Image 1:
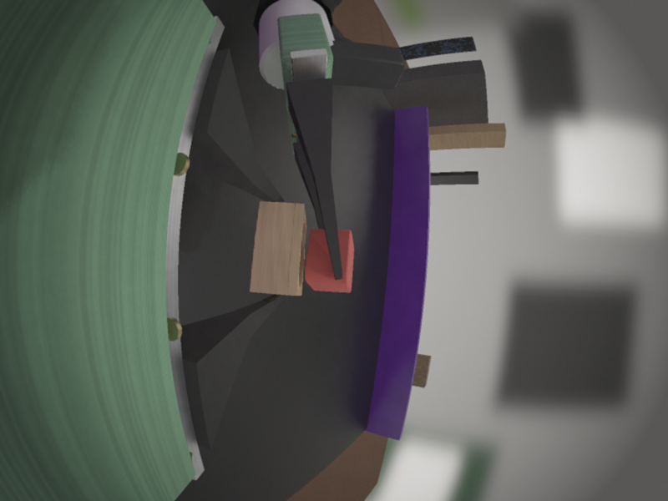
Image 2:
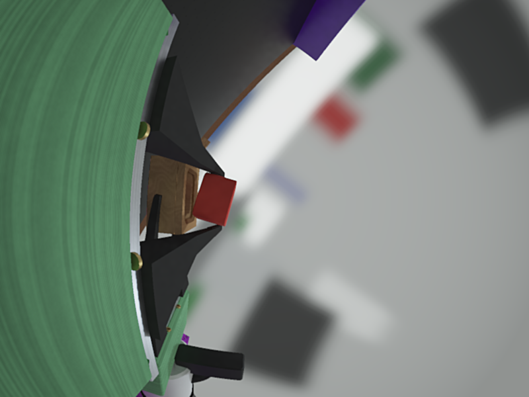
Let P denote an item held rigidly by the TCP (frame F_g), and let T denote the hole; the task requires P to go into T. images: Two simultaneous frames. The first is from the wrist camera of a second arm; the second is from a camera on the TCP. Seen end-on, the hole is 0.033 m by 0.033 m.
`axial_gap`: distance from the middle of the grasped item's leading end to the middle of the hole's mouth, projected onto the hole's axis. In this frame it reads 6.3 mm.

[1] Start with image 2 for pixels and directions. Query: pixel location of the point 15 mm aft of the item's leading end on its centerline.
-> [220, 202]
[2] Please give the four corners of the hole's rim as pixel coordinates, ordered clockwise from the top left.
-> [187, 169], [197, 176], [195, 218], [184, 222]
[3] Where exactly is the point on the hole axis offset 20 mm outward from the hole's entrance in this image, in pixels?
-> [219, 198]
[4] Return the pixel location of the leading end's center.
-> [200, 196]
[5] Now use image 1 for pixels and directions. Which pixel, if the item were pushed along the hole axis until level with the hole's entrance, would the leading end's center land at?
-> [302, 260]
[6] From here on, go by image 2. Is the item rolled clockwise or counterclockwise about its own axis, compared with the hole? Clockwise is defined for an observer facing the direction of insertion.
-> Clockwise
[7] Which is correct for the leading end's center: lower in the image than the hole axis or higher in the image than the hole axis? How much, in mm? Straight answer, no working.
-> 0.5 mm higher
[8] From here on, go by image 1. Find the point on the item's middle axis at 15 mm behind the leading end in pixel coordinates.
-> [338, 262]
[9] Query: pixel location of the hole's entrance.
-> [302, 255]
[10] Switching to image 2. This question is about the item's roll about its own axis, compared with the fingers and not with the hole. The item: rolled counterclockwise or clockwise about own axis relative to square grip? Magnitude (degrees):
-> 11° clockwise
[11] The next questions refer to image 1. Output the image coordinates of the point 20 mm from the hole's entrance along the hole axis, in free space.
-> [336, 257]
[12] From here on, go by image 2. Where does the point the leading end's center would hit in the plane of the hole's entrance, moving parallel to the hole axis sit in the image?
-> [192, 195]
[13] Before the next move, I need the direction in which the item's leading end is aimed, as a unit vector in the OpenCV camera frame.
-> [-0.95, -0.27, -0.12]
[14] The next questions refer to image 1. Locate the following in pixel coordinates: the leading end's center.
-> [312, 261]
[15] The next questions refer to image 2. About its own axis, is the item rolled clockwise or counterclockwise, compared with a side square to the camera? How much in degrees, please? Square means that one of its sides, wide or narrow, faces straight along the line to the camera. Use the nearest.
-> 9° clockwise
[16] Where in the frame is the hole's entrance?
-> [191, 196]
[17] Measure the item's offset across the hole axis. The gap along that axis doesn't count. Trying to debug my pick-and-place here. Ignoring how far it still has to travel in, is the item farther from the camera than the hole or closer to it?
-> Farther
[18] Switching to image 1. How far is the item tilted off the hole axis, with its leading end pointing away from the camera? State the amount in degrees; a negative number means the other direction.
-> 12
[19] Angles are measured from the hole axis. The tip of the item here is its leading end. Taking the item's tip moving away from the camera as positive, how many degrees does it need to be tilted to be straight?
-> -12°
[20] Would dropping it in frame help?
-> No
